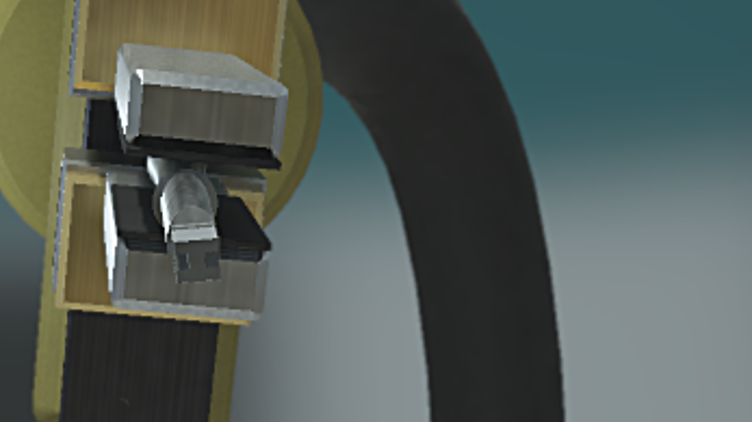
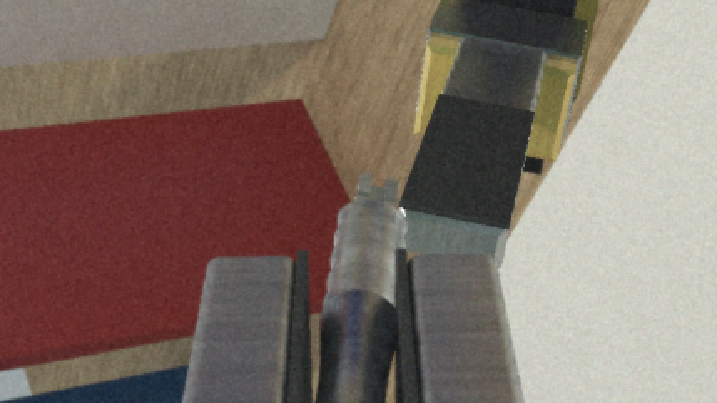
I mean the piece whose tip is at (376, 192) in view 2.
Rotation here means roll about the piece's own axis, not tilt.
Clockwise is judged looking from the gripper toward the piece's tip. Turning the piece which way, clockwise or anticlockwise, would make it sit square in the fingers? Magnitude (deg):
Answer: anticlockwise, 11 deg

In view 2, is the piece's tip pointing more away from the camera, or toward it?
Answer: away

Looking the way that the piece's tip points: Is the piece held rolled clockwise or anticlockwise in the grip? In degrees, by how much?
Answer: clockwise, 11 deg

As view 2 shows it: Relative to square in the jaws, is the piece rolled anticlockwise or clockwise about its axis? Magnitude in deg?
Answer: clockwise, 11 deg

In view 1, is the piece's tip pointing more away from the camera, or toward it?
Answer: toward

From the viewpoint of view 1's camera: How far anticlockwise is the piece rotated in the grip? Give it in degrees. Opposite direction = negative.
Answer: 11
